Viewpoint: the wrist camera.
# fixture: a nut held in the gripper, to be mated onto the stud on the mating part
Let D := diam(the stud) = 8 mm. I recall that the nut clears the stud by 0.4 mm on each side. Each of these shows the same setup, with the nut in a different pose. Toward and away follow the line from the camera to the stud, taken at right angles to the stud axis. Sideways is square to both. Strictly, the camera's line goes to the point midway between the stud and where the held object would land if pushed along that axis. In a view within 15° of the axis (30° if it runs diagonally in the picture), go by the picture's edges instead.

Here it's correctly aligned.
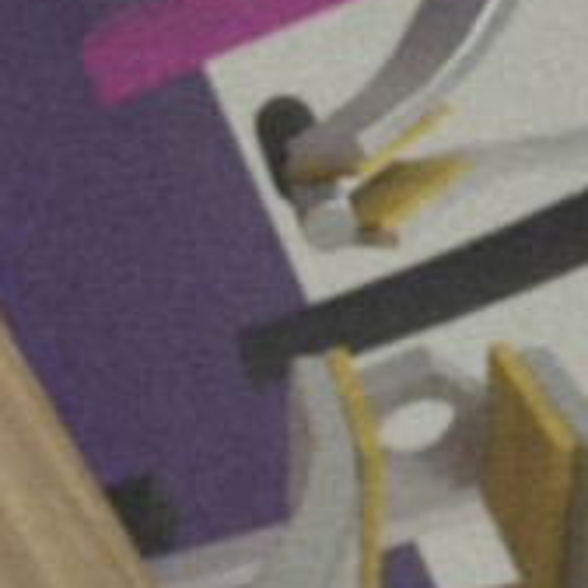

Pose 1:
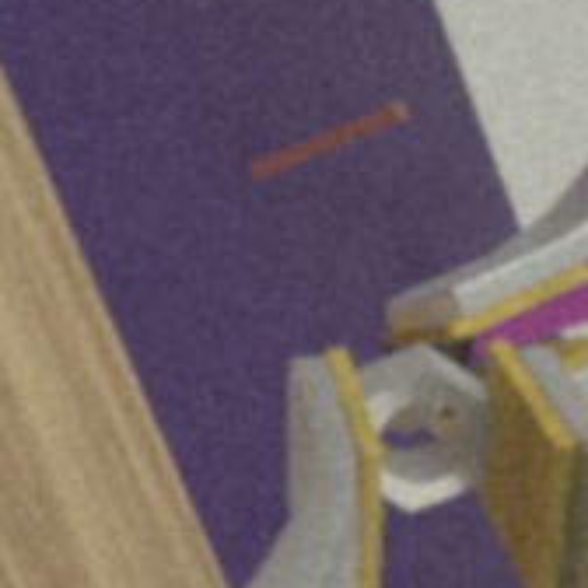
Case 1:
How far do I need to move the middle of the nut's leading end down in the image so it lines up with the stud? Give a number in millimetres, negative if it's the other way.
2.3
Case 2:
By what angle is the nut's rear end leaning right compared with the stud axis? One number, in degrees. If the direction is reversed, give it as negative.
17
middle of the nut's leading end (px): [409, 410]
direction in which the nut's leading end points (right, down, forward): [-0.01, -0.42, 0.91]

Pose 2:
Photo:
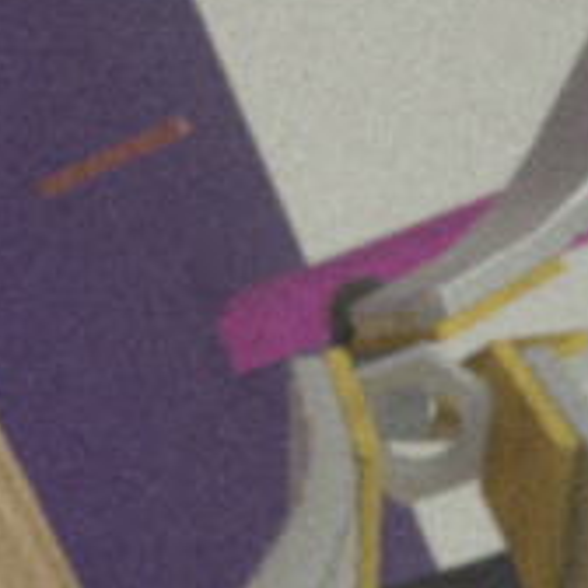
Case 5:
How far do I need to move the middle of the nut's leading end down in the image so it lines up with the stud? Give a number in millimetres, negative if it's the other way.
1.1
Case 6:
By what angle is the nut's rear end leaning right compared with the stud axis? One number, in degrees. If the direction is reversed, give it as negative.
-7
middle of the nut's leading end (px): [416, 414]
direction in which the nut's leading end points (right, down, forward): [0.23, -0.20, 0.95]

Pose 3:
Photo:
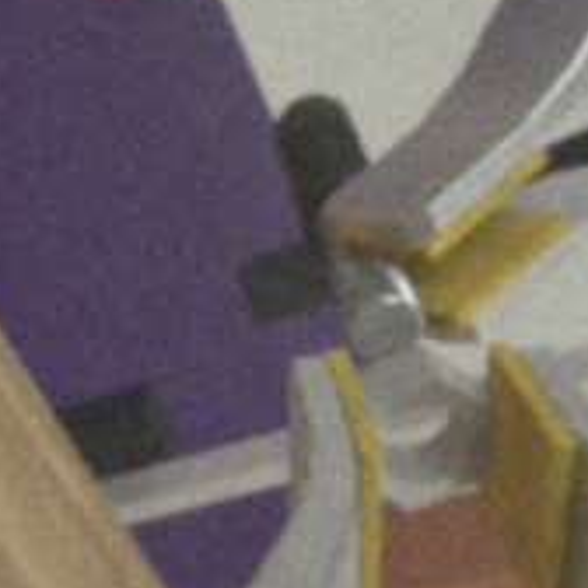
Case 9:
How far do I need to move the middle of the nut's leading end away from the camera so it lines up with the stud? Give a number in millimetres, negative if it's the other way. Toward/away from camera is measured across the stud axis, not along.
-2.3
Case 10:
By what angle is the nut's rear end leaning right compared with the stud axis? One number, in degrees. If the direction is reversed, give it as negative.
3
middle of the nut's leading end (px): [407, 409]
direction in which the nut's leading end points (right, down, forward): [-0.06, -0.48, 0.87]

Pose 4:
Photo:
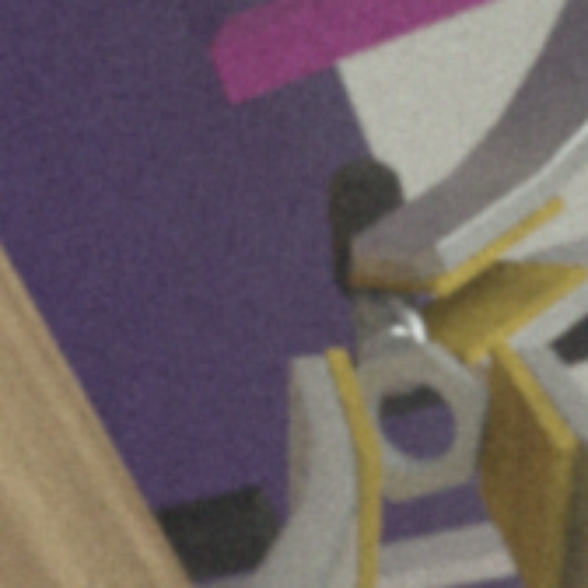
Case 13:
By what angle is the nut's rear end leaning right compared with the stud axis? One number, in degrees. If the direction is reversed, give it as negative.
-12
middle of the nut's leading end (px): [421, 416]
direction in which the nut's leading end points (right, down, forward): [0.38, -0.10, 0.92]

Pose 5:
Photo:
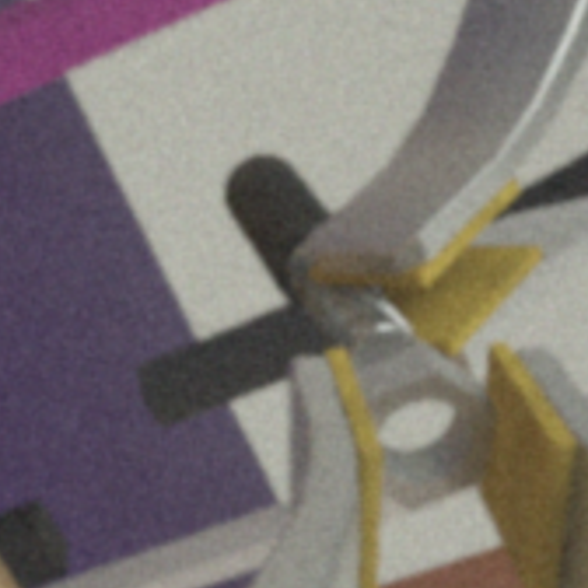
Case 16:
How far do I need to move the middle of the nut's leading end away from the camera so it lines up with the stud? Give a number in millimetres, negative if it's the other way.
-1.3
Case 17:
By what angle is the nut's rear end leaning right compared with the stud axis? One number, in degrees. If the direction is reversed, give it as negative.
-6
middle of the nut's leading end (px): [409, 410]
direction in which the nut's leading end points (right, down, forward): [-0.01, -0.42, 0.91]

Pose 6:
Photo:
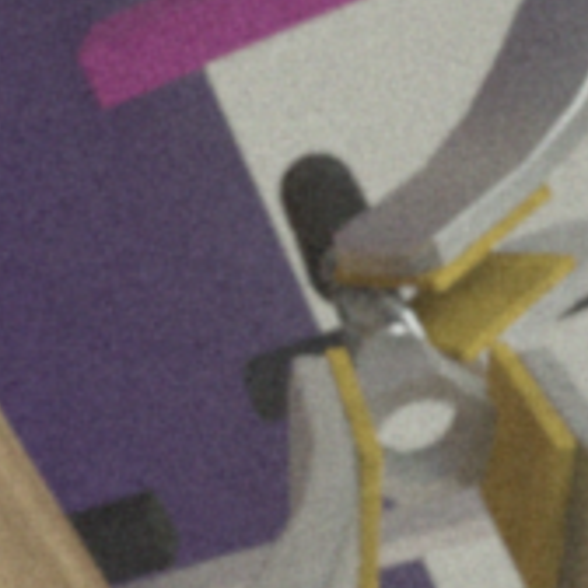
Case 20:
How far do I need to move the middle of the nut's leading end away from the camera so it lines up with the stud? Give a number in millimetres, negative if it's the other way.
-1.5
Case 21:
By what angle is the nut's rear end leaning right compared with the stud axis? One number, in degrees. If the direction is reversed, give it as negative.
0
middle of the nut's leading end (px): [409, 410]
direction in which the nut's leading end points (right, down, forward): [-0.01, -0.42, 0.91]

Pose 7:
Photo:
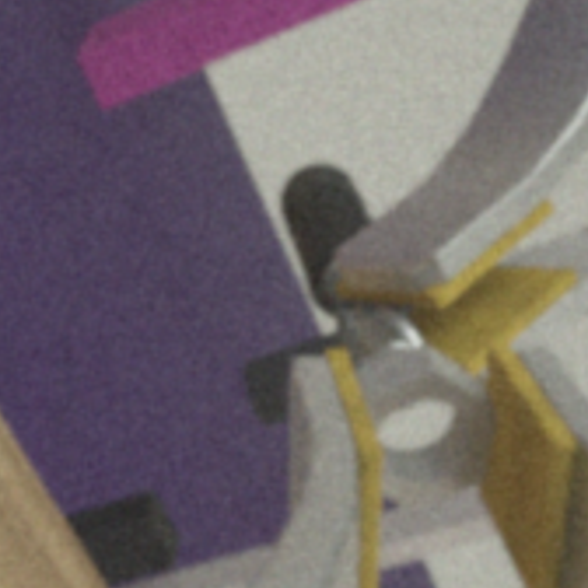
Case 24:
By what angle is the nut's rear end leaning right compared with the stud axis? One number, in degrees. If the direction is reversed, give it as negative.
0
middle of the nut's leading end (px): [409, 410]
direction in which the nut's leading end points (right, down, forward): [-0.01, -0.42, 0.91]
